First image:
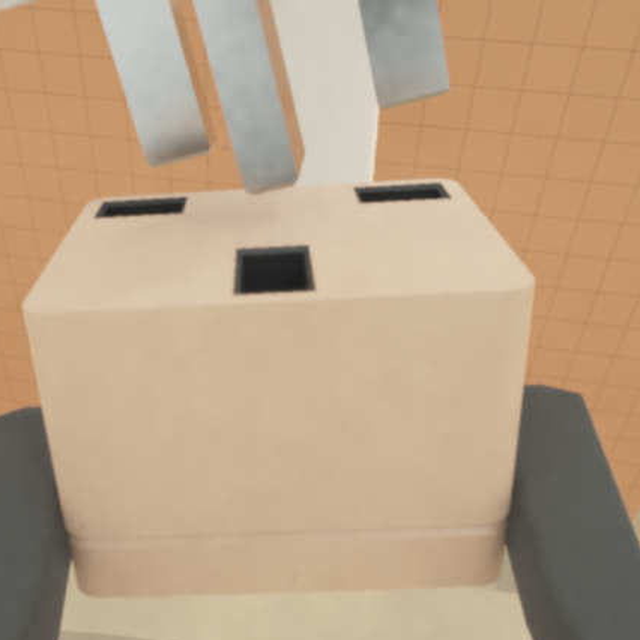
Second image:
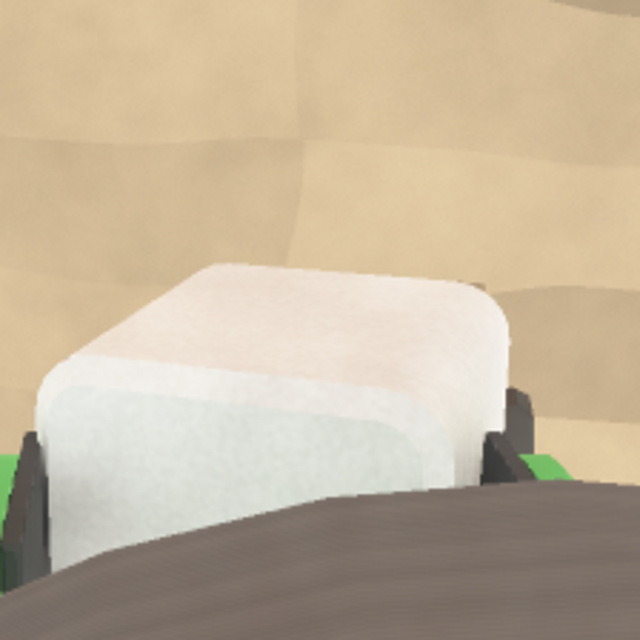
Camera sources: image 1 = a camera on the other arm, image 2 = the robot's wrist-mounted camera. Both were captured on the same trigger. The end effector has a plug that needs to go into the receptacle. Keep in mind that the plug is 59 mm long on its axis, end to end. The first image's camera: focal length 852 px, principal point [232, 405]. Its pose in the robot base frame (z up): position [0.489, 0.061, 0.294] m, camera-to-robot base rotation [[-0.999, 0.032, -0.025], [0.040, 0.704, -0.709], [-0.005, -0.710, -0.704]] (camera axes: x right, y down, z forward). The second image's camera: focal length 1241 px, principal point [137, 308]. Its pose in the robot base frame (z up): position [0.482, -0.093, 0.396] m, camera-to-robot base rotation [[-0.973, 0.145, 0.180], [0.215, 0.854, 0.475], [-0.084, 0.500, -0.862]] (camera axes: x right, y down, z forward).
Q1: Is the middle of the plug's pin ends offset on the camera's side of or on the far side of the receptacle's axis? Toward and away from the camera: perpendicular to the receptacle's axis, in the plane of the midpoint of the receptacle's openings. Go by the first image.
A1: Far side

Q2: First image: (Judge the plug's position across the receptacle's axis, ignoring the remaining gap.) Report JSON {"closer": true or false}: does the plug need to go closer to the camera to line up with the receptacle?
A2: {"closer": true}

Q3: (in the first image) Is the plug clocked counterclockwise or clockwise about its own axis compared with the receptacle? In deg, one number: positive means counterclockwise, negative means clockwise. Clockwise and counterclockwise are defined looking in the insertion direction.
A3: -7

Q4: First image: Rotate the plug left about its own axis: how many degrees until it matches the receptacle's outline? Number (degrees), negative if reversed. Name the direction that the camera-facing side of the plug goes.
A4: -7

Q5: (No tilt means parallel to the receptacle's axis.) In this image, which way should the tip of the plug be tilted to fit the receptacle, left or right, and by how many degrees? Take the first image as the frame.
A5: Left, 12 degrees

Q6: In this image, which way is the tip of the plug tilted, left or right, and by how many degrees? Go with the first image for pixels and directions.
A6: Right, 12 degrees
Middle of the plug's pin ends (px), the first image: [286, 153]
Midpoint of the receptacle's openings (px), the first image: [271, 234]
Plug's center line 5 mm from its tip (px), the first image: [271, 93]
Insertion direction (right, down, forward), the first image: [0.06, 0.88, 0.48]
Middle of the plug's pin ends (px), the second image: [368, 359]
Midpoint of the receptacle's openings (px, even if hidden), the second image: [363, 427]
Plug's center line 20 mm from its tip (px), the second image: [331, 409]
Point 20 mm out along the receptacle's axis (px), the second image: [361, 484]
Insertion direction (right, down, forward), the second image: [0.19, -0.25, 0.95]
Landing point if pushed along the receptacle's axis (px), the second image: [369, 352]
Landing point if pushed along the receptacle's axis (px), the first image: [287, 195]

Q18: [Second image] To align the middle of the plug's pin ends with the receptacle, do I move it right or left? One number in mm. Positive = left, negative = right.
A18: 0.3
